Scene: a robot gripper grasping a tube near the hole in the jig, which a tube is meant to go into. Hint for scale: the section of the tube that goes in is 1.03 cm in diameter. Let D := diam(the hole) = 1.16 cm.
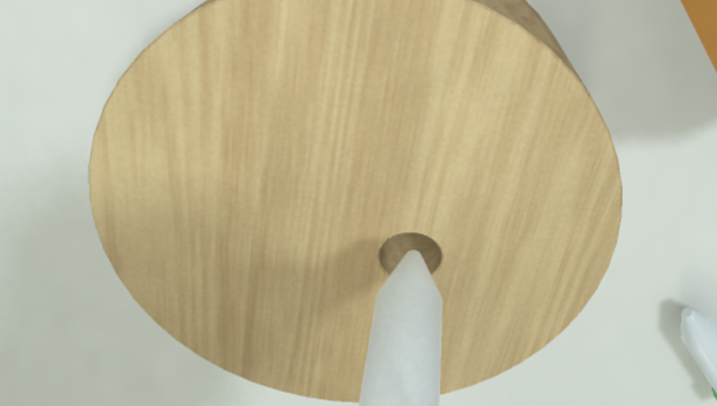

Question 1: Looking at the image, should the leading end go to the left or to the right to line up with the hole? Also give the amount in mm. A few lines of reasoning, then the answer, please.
Leading end at [413, 255], hole at [410, 258]
Gap along the axis ≈ 5.6 mm
Pushed straight in, it lands at [414, 233]
Its miss has a component of 2.9 px to the right
Scale that way ≈ 5.52 px/mm
Offset = 2.9 / 5.52 = 0.5 mm
=> 0.5 mm left
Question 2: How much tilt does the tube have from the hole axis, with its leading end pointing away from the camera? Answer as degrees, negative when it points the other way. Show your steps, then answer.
Leading end at [413, 255]
20 mm back along its center line: [402, 367]
If it were straight, that would be at [408, 359]
The difference has a component of 8.3 px further from the camera
At about 5.03 px/mm, that's 8.3 / 5.03 = 1.7 mm
Its rear end leans asin(1.7 / 20) = 5° that way, so its leading end points nearer to the camera
=> -5
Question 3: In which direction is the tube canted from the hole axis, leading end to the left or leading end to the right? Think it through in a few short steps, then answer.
Leading end at [413, 255]
20 mm back along its center line: [402, 367]
If it were straight, that would be at [408, 359]
The difference has a component of 5.4 px to the left
At about 7.34 px/mm, that's 5.4 / 7.34 = 0.7 mm
Its rear end leans asin(0.7 / 20) = 2° that way, so its leading end points to the right
=> right
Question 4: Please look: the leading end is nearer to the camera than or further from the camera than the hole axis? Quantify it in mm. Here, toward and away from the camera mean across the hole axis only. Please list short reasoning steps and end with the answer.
Leading end at [413, 255], hole at [410, 258]
Gap along the axis ≈ 5.6 mm
Pushed straight in, it lands at [414, 233]
Its miss has a component of 25.1 px nearer to the camera
Scale that way ≈ 4.3 px/mm
Offset = 25.1 / 4.3 = 5.8 mm
=> 5.8 mm nearer
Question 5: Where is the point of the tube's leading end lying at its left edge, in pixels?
[405, 255]
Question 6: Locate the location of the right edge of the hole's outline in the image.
[441, 259]
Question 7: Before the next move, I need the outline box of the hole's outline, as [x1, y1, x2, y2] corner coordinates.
[378, 233, 441, 282]
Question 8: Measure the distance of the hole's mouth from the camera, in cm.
10.3 cm
